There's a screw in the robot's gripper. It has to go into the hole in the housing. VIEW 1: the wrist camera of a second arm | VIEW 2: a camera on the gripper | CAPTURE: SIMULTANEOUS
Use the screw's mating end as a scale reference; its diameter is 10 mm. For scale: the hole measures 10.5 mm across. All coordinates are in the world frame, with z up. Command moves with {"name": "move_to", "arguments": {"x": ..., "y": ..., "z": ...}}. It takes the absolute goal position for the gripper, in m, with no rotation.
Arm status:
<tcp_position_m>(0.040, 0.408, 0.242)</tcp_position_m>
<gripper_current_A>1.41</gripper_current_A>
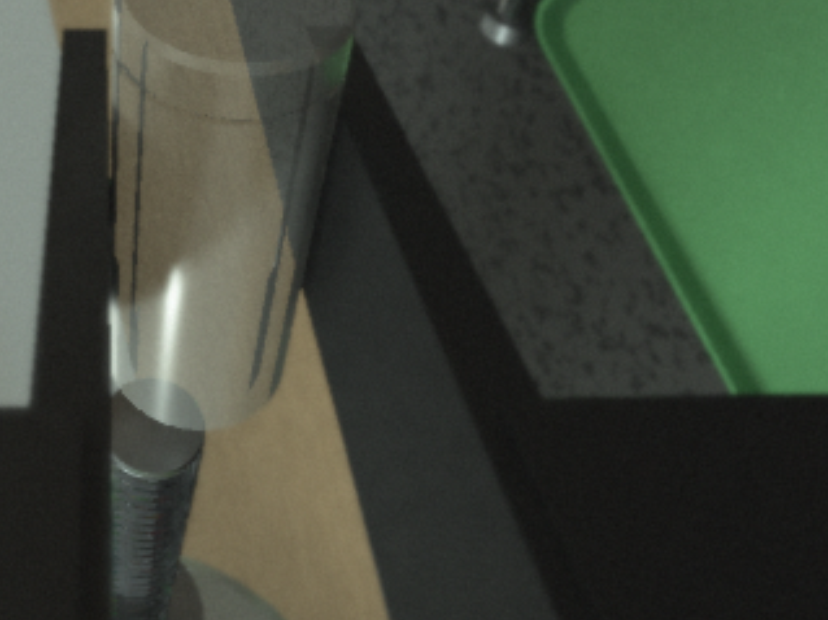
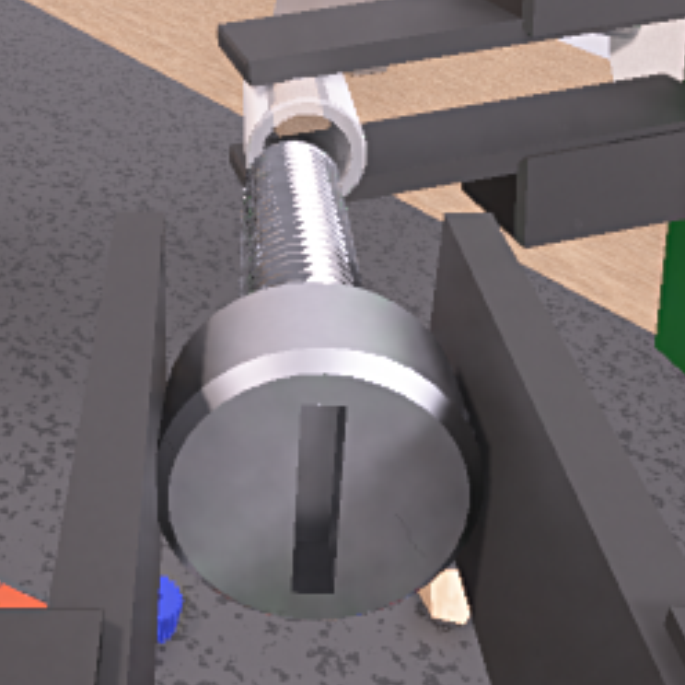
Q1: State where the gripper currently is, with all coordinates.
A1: (0.040, 0.408, 0.242)
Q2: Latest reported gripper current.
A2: 1.41 A
